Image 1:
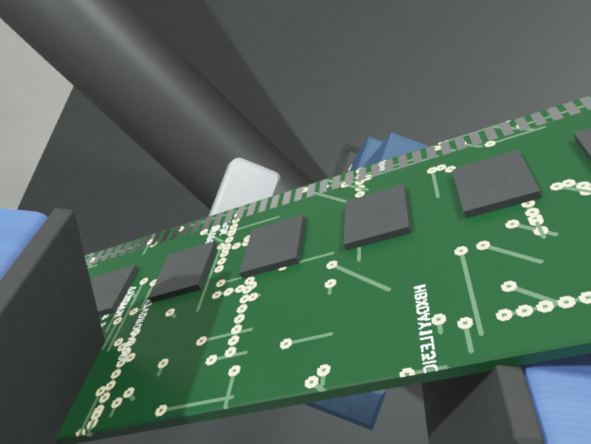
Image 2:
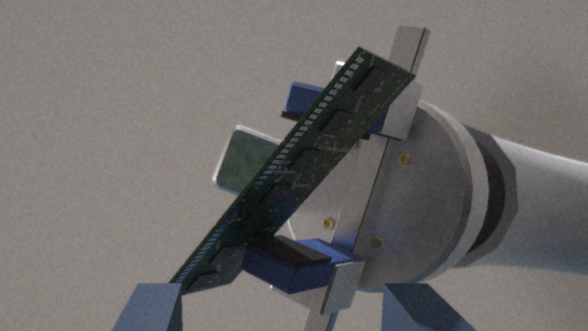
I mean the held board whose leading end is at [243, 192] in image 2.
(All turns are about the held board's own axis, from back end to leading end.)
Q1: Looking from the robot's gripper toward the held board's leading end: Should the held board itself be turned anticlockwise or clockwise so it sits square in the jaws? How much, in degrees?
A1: 27° clockwise
